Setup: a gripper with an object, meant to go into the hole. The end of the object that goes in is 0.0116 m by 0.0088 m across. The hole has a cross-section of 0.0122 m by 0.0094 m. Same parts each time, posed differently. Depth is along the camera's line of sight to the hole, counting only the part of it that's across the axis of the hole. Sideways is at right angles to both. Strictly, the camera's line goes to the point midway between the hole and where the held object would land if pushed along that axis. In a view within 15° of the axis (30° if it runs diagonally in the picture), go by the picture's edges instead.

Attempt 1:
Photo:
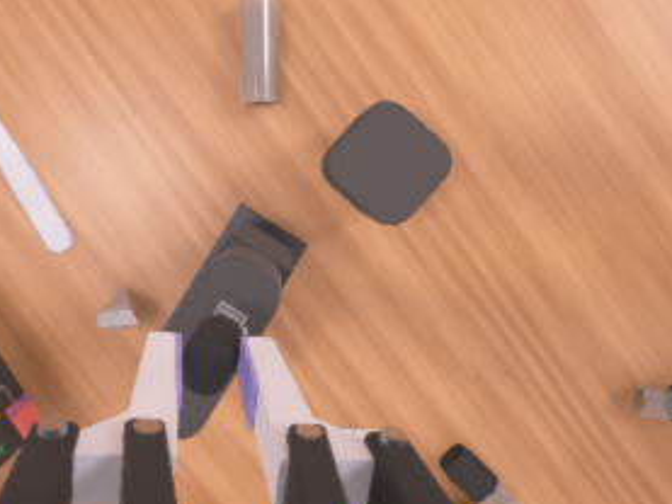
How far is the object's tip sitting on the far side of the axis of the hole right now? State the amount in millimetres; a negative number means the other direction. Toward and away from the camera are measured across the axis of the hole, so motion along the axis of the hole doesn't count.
0

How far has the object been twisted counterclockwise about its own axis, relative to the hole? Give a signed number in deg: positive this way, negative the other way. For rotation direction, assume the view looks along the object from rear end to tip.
+2

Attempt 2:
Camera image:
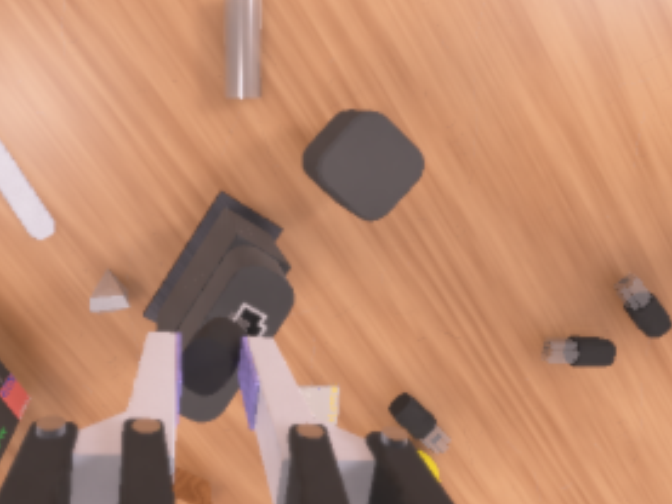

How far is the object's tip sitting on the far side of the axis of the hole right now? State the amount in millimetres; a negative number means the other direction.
-8

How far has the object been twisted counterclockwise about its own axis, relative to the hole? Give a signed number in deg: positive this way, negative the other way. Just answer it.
+2

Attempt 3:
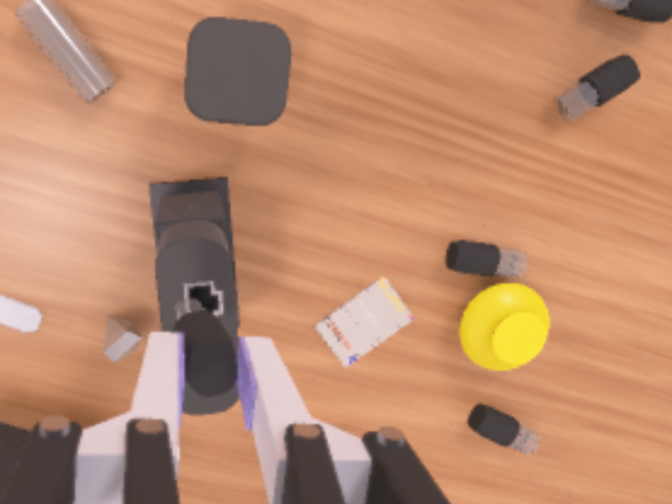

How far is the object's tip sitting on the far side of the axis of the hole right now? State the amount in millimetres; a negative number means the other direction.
0

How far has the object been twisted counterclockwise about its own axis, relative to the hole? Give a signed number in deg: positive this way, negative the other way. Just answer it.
+2

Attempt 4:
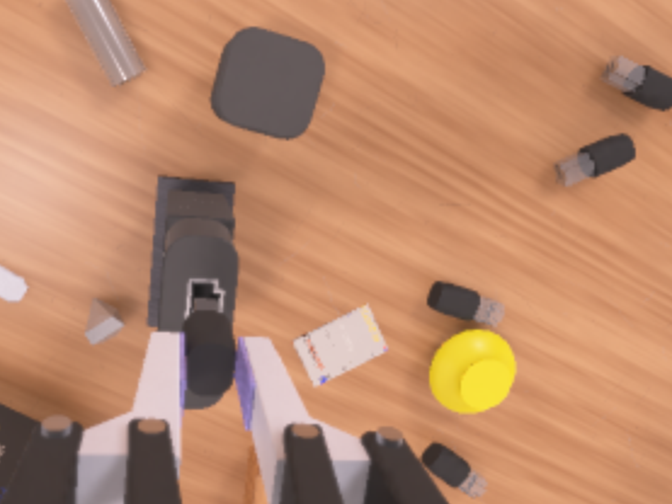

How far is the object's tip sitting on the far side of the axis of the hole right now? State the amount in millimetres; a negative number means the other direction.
0

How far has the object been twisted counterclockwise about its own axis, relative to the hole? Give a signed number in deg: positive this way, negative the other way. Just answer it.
0

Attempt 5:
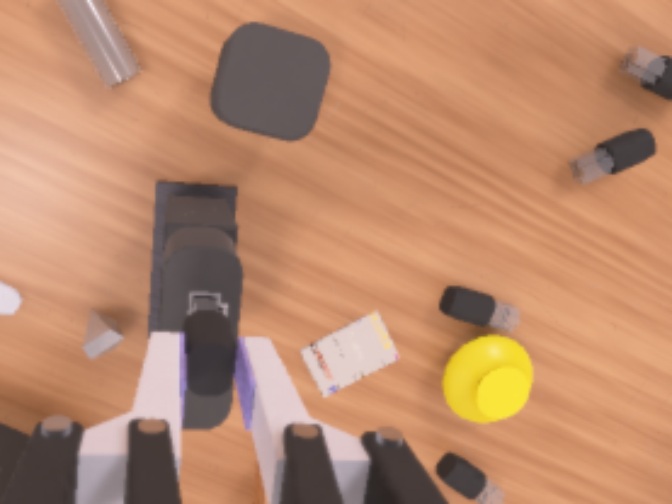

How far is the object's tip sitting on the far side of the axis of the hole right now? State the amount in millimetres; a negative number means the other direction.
0

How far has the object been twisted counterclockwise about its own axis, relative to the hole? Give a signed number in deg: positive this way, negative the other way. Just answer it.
0

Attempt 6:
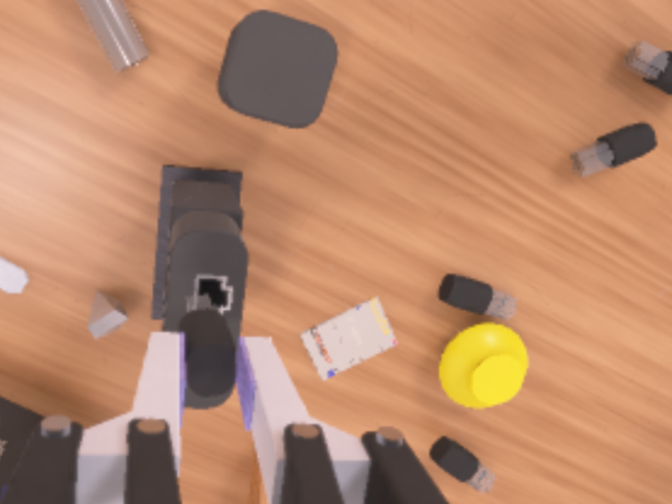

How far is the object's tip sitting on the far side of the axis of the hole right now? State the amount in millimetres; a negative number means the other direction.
+2

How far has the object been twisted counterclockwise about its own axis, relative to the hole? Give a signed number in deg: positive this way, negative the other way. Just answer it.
+8

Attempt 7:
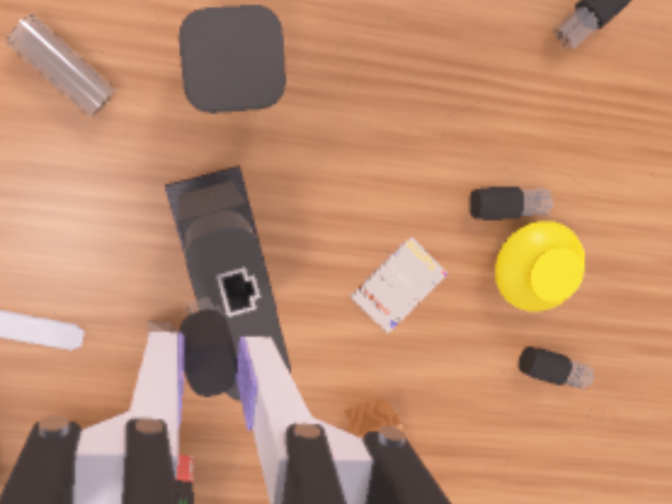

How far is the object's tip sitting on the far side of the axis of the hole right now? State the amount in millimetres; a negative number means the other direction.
+1

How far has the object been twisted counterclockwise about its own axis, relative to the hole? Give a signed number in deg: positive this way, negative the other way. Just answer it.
0

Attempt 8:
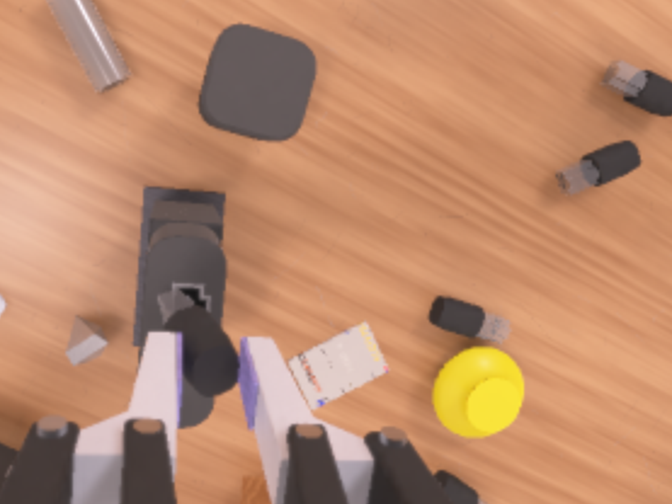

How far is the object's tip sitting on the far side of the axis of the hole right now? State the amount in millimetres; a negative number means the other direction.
0

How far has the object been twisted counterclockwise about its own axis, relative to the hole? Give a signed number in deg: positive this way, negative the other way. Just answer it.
+18
